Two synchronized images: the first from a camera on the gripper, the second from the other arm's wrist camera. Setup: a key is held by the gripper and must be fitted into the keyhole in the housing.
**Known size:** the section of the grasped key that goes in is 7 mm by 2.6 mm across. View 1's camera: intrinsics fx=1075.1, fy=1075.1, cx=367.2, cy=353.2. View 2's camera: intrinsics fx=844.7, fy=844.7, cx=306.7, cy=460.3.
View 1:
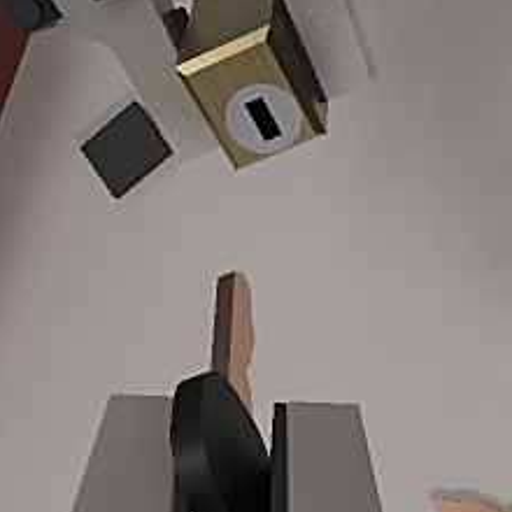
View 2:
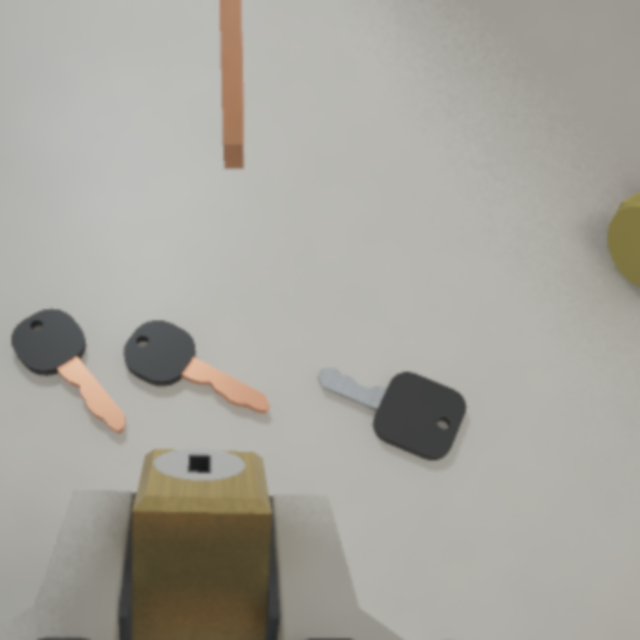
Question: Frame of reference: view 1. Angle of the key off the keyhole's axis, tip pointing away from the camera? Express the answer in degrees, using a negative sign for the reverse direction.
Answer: 2
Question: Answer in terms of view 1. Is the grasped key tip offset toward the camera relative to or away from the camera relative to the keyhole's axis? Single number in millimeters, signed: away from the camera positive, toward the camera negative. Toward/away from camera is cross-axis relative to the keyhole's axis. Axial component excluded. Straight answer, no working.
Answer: 5.2
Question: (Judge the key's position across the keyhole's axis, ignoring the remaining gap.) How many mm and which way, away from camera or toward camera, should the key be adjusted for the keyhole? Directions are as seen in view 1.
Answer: 5.2 mm toward the camera.
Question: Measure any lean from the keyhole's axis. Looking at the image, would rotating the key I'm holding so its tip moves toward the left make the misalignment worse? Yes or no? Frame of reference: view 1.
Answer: Yes
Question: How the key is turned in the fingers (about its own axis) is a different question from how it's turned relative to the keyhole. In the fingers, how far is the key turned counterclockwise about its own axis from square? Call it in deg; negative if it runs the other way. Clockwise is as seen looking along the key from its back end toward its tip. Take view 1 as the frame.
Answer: 27
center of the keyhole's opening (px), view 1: (263, 119)
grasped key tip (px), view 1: (237, 281)
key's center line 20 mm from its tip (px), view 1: (232, 367)
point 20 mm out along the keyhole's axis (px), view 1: (255, 179)
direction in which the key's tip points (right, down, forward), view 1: [-0.07, -0.61, 0.79]
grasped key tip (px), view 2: (234, 168)
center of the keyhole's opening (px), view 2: (199, 463)
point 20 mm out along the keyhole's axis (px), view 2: (203, 325)
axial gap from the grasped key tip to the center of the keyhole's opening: 40.2 mm
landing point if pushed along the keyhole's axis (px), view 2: (224, 455)
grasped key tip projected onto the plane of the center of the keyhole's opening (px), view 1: (256, 146)
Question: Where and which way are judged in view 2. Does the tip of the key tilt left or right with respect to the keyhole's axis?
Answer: right
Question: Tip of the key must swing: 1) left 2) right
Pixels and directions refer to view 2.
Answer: 1
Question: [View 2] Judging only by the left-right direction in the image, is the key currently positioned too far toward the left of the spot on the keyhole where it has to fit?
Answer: No
